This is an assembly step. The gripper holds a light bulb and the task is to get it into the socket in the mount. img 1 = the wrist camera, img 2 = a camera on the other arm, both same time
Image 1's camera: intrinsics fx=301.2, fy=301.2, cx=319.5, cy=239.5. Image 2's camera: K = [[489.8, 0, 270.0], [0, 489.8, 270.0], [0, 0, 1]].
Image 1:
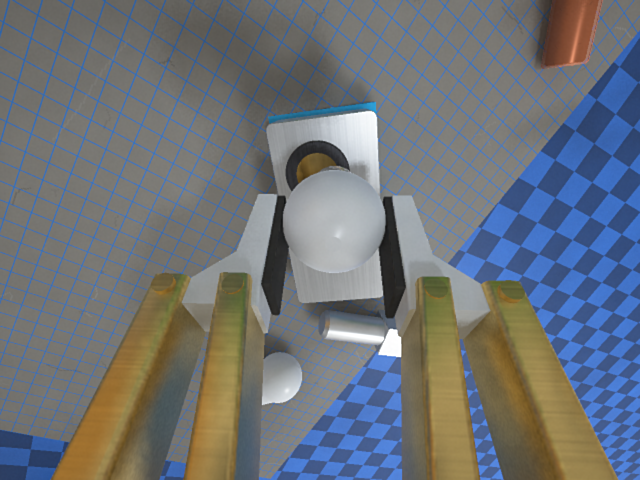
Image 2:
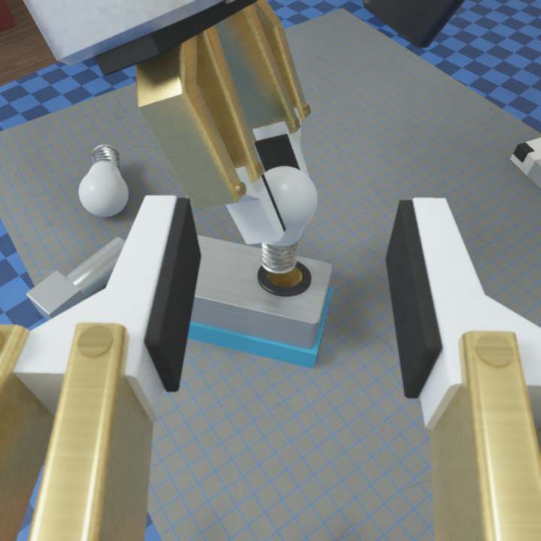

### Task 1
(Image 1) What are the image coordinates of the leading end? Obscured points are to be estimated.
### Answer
(334, 187)
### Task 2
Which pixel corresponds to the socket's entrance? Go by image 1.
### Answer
(317, 174)
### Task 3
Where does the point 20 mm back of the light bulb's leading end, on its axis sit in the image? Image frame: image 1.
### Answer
(334, 204)
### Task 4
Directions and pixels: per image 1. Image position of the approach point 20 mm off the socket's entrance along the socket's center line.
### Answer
(314, 187)
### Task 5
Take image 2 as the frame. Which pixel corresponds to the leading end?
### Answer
(278, 262)
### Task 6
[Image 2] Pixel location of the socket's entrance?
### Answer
(284, 275)
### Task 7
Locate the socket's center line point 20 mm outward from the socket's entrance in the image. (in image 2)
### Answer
(287, 243)
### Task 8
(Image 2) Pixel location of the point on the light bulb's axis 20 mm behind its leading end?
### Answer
(281, 228)
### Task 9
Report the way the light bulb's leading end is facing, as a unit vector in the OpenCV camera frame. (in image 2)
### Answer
[-0.06, 0.74, 0.67]
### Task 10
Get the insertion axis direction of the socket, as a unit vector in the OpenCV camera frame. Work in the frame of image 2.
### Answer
[-0.06, 0.74, 0.67]
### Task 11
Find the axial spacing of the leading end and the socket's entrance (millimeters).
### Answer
13.2
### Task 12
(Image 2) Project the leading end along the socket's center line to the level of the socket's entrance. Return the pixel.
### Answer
(276, 283)
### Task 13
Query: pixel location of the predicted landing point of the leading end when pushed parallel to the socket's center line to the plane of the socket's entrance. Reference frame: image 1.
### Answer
(334, 178)
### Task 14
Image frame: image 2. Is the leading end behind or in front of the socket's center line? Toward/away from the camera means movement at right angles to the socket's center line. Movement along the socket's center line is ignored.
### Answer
in front
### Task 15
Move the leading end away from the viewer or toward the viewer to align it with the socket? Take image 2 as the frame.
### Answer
away
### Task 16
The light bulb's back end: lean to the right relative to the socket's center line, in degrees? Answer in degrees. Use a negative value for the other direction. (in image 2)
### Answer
0
